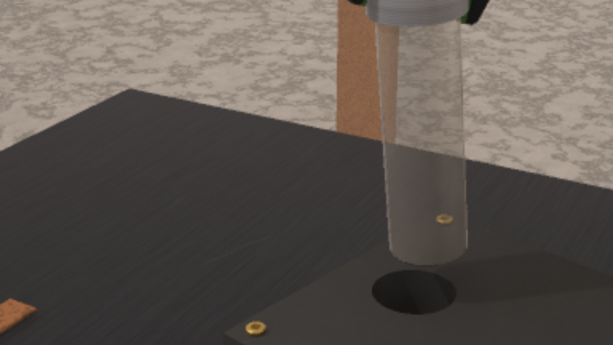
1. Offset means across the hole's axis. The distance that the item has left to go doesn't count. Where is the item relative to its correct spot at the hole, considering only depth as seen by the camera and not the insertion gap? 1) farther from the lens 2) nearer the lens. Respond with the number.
1

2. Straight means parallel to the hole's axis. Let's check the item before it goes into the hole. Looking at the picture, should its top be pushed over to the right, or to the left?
Right

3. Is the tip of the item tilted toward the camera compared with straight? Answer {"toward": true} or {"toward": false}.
{"toward": false}

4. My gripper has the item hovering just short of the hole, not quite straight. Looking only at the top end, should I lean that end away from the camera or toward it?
Away from the camera.

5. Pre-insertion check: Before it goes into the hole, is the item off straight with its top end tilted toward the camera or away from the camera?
Its top end is tilted 2.1° toward the camera.

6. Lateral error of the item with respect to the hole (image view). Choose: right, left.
Right
